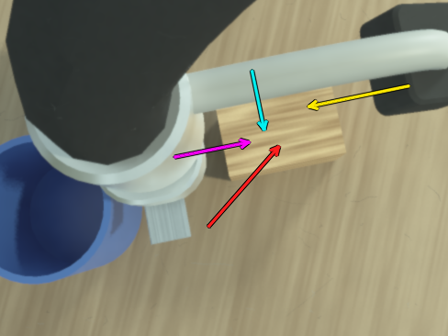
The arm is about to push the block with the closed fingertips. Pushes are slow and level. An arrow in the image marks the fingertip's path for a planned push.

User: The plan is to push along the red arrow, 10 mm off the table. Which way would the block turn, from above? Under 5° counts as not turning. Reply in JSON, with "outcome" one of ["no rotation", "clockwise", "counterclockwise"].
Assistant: {"outcome": "clockwise"}
